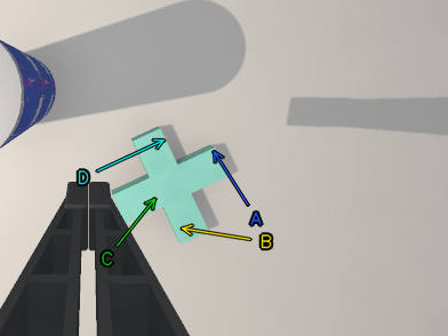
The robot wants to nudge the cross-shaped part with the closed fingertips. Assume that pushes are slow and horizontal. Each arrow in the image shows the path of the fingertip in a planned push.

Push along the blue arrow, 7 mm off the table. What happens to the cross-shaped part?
It slides, and turns counterclockwise by about 30° (seen from above).
